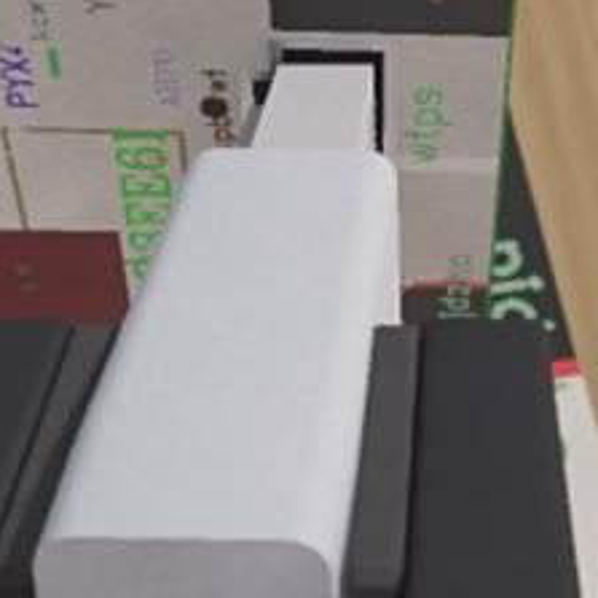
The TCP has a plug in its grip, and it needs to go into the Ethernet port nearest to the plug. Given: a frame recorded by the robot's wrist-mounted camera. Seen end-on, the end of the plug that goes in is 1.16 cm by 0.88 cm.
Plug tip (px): [329, 136]
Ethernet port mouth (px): [334, 108]
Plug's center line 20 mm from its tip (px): [285, 315]
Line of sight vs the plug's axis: 32°
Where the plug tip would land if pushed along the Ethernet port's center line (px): [331, 115]
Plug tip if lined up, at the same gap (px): [332, 129]
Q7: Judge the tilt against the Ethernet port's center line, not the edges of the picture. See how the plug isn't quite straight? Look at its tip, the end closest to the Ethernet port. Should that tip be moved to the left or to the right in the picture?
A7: Left
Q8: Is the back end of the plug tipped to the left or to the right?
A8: left
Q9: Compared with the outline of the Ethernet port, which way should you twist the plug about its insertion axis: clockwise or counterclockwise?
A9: Twist it clockwise.
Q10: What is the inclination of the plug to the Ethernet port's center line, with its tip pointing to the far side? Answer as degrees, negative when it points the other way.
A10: +18
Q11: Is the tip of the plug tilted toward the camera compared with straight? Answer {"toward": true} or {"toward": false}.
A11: {"toward": false}
